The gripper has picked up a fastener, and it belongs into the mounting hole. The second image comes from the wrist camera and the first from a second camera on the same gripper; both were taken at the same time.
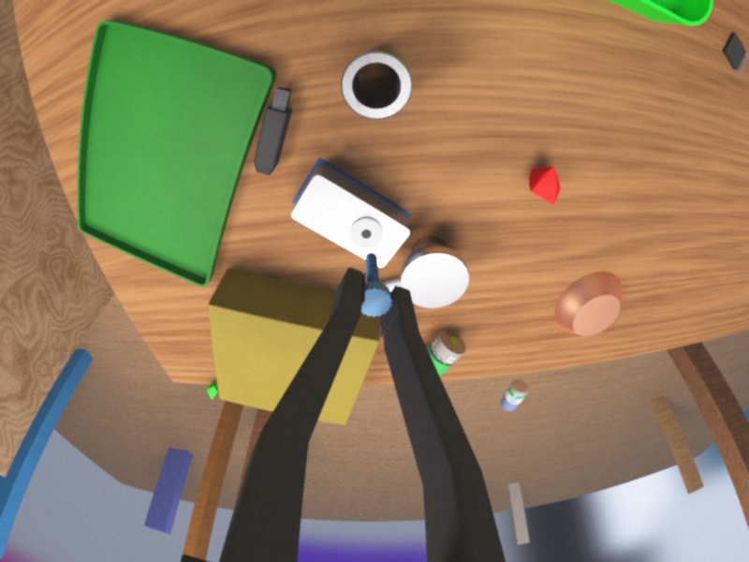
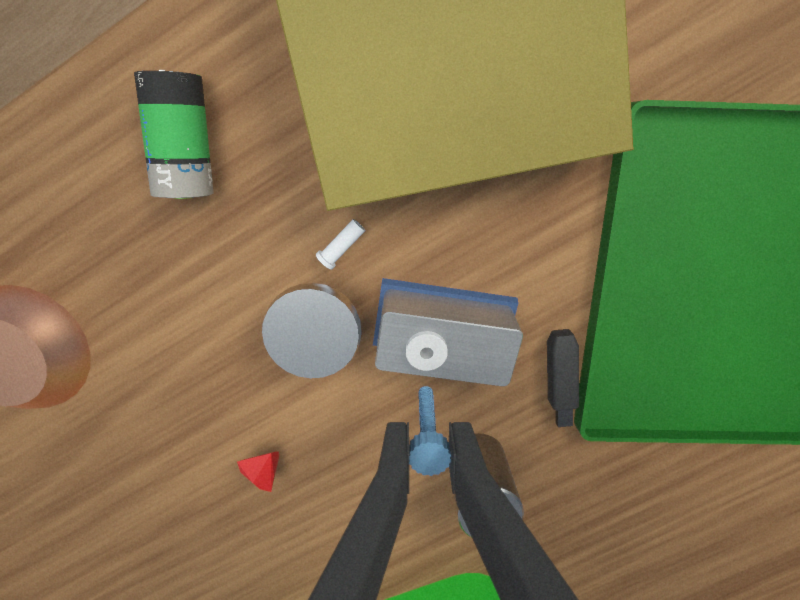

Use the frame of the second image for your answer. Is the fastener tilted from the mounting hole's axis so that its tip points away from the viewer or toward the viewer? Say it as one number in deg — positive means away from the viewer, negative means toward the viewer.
0
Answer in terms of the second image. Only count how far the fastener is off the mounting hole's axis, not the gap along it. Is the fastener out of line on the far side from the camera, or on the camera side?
On the far side from the camera, 1 mm.
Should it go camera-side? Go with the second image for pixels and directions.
Yes.
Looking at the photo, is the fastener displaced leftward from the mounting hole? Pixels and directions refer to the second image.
Yes
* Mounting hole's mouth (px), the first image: (366, 234)
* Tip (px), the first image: (371, 257)
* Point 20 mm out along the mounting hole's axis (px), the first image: (367, 250)
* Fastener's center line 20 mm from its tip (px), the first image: (372, 278)
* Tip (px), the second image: (425, 391)
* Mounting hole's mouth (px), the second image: (426, 353)
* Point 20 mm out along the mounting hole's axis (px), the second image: (428, 377)
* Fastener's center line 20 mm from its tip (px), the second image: (427, 423)
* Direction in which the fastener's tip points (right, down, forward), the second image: [0.00, -0.40, 0.92]
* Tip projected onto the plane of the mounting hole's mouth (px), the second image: (423, 355)
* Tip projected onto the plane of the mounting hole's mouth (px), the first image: (369, 233)
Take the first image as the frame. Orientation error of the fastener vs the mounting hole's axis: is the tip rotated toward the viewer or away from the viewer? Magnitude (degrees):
0°
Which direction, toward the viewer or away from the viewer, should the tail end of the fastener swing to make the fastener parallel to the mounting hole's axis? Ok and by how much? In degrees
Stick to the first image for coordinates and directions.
0°
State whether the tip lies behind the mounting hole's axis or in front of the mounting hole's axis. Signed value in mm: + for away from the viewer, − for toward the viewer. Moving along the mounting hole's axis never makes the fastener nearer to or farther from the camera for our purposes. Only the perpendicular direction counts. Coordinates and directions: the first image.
0
